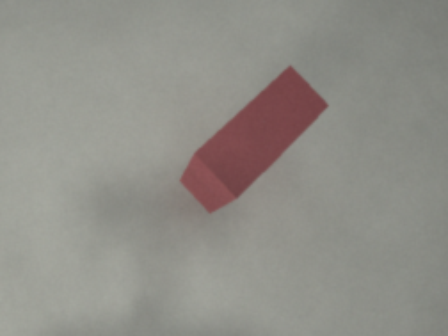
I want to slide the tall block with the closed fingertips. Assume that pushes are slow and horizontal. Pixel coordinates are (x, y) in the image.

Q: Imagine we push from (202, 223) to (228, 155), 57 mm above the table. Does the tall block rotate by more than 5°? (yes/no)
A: yes
